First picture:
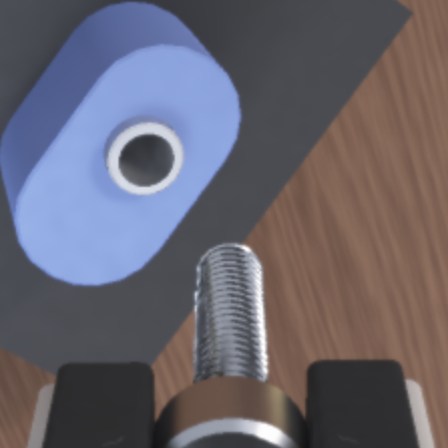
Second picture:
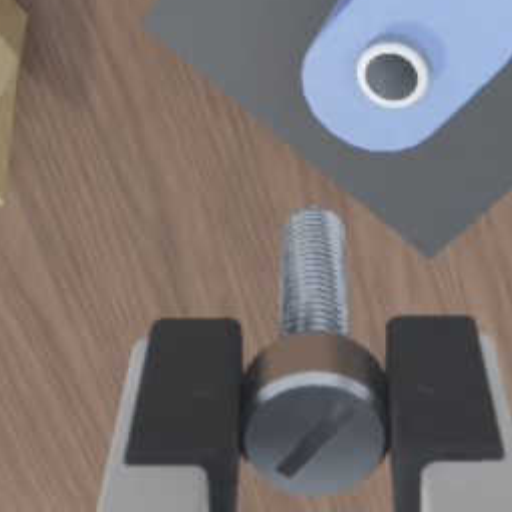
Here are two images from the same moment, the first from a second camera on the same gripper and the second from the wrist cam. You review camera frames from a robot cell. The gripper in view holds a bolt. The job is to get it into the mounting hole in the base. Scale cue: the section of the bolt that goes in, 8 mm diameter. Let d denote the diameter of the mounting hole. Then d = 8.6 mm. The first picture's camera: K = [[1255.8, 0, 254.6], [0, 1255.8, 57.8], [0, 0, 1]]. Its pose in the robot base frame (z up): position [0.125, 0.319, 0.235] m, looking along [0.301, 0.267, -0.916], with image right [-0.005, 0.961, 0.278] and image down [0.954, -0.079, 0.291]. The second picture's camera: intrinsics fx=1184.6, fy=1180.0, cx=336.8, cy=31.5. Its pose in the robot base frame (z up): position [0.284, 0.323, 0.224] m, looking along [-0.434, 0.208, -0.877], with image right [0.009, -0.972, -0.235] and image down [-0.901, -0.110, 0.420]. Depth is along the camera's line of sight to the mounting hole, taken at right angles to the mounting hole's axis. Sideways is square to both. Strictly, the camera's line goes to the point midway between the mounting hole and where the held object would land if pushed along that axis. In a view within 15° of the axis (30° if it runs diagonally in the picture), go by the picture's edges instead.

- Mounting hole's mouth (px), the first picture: (146, 160)
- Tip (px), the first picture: (229, 269)
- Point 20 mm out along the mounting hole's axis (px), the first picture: (175, 214)
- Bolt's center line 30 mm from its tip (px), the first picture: (230, 429)
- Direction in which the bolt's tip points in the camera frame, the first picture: [-0.02, -0.37, 0.93]
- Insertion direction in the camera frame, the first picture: [-0.28, -0.29, 0.92]
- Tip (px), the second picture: (313, 231)
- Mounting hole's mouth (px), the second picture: (391, 77)
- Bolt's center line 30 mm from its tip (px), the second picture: (314, 381)
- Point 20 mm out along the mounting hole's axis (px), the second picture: (363, 140)
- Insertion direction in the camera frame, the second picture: [0.24, -0.42, 0.88]
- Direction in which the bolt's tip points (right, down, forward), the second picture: [-0.02, -0.37, 0.93]
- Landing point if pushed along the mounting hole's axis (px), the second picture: (378, 85)
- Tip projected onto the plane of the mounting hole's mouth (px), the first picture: (159, 148)
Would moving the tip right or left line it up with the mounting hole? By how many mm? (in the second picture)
Right, 1.3 mm
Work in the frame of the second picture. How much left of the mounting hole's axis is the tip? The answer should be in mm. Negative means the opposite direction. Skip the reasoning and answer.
+1.3
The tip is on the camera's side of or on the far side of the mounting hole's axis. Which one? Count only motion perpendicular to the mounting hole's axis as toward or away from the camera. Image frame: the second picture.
Far side
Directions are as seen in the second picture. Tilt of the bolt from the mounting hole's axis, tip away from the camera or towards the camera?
Away
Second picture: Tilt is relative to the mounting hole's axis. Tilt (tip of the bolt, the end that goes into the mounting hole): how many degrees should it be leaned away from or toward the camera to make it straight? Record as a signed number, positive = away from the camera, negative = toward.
-9°
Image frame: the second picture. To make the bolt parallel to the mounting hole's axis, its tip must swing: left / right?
Right
